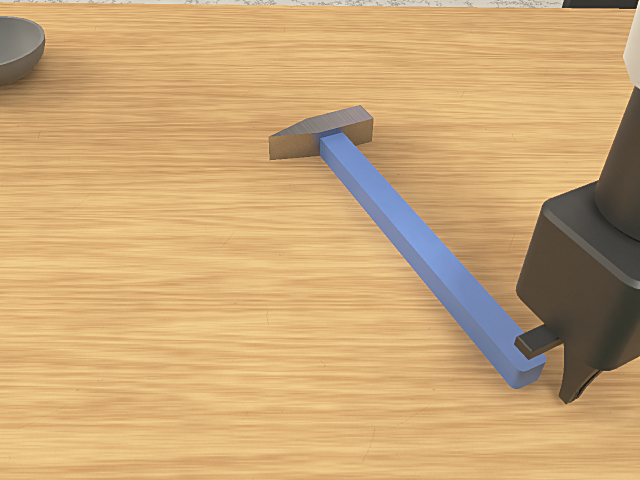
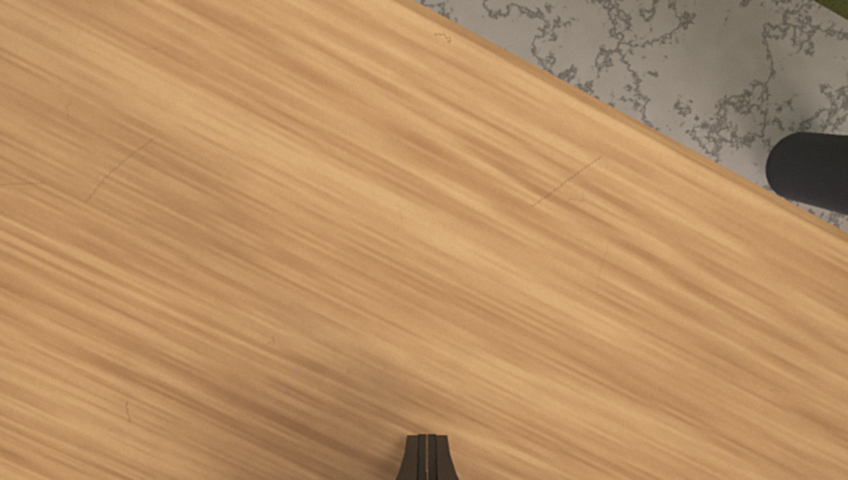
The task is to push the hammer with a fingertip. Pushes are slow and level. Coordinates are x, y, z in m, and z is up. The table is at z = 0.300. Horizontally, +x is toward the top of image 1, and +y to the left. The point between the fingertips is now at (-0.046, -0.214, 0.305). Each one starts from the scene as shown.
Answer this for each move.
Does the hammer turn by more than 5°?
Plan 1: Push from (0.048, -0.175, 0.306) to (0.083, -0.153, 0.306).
No
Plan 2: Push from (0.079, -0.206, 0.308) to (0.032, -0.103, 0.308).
Yes
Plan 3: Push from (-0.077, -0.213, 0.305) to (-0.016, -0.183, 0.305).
No
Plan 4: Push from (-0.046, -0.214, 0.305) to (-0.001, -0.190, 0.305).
No
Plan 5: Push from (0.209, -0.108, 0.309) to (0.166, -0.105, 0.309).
No
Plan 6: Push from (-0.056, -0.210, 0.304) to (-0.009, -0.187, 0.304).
No
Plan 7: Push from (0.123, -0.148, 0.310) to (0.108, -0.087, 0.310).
Yes
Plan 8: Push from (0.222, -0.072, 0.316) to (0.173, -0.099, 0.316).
No
